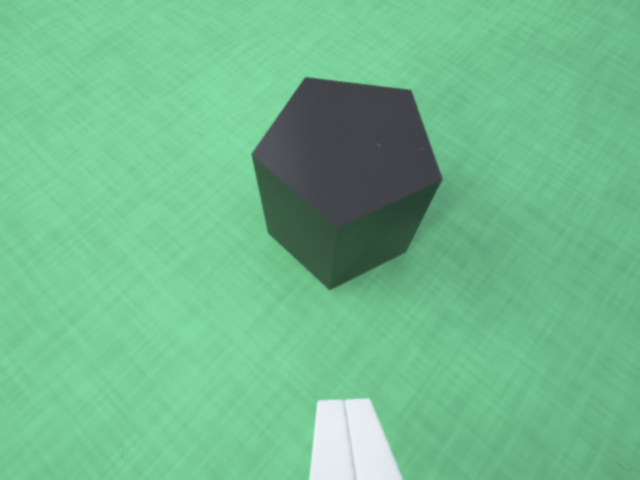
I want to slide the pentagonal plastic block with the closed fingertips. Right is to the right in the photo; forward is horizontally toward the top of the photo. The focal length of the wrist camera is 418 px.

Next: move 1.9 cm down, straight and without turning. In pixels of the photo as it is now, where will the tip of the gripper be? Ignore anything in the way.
(338, 428)

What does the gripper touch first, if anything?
Nothing
